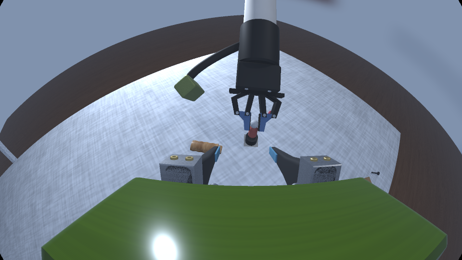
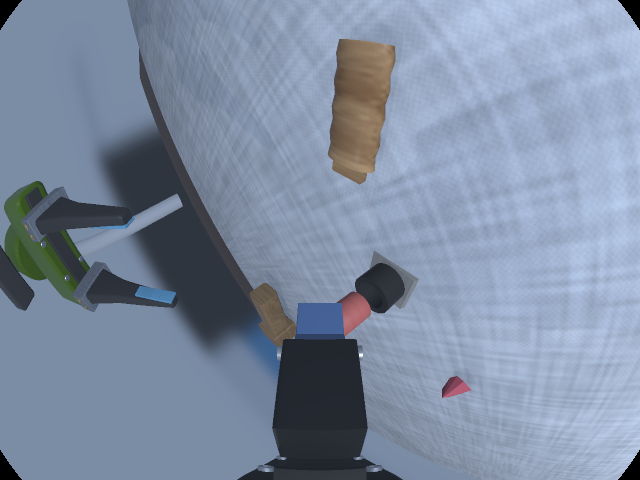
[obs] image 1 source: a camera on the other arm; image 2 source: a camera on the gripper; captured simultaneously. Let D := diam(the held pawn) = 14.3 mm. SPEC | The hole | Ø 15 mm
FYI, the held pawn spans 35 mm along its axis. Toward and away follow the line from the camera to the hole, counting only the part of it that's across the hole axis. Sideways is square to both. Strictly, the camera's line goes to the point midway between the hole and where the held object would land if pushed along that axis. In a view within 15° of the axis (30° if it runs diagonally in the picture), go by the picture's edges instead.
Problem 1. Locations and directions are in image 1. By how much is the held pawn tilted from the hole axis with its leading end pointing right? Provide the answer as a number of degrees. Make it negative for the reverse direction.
1.3
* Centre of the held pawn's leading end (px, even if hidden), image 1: (252, 134)
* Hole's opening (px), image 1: (251, 136)
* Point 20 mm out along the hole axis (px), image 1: (253, 129)
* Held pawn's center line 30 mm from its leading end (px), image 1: (254, 123)
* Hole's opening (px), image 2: (370, 295)
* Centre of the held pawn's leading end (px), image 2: (360, 303)
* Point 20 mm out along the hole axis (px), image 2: (339, 320)
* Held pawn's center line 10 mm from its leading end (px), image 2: (344, 316)
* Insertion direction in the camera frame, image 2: [0.77, -0.44, 0.46]
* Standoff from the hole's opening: 6.9 mm
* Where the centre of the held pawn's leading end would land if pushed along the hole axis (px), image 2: (370, 295)
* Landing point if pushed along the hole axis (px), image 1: (251, 136)
